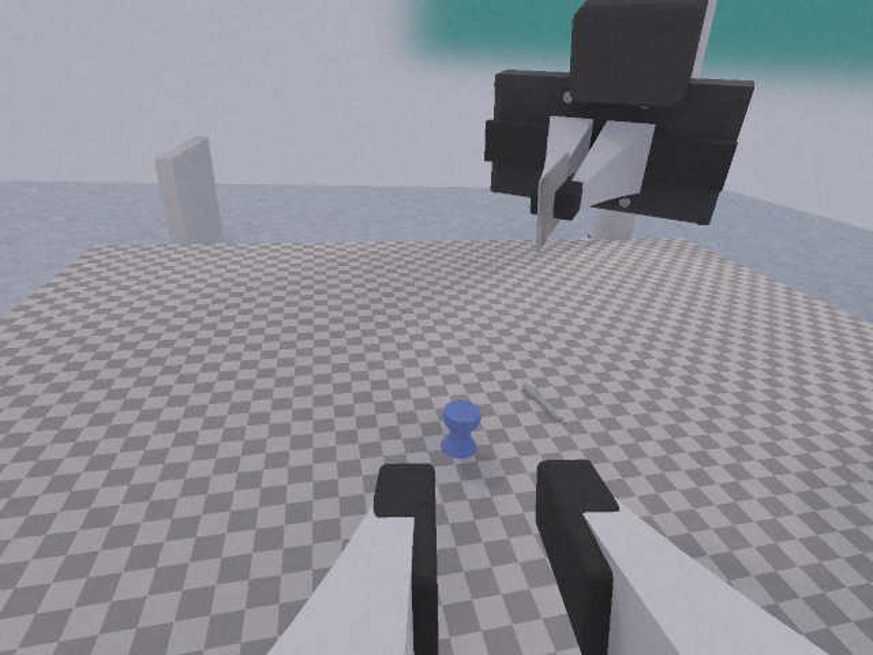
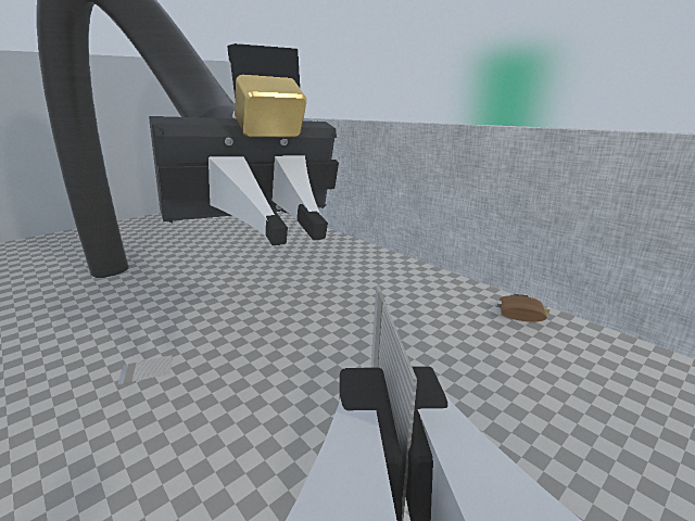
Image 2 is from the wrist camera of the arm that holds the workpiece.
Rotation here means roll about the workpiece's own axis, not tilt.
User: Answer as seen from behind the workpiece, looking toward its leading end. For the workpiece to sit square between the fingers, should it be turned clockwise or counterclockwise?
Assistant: Counterclockwise
